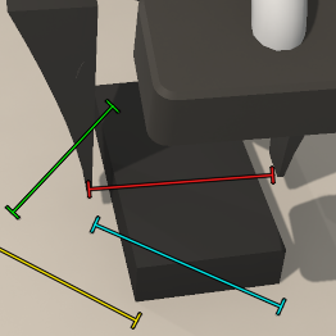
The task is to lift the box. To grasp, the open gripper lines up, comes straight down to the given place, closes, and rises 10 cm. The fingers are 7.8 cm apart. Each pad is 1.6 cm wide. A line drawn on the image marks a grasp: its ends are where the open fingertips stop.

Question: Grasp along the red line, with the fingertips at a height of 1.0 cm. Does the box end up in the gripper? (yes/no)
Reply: yes
